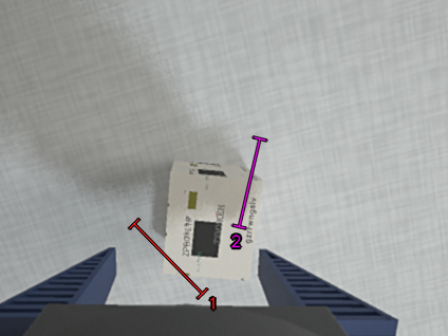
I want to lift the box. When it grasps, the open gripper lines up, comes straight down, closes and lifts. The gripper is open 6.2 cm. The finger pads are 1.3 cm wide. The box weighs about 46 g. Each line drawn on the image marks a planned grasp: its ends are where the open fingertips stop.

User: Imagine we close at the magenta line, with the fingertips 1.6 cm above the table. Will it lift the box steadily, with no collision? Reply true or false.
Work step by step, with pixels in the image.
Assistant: Open fingertips: (239, 226) and (259, 138)
Way in: a finger hits the box at (253, 248).
Answer: false
